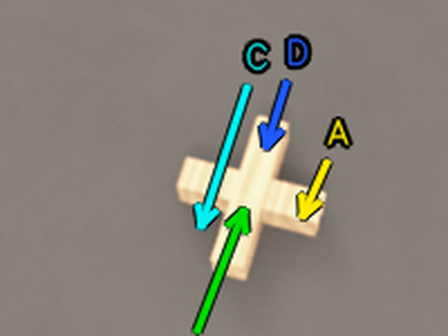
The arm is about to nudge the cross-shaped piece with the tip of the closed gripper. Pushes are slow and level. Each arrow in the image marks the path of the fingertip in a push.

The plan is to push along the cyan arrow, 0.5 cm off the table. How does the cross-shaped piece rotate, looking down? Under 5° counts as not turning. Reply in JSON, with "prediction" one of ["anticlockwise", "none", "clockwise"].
{"prediction": "anticlockwise"}
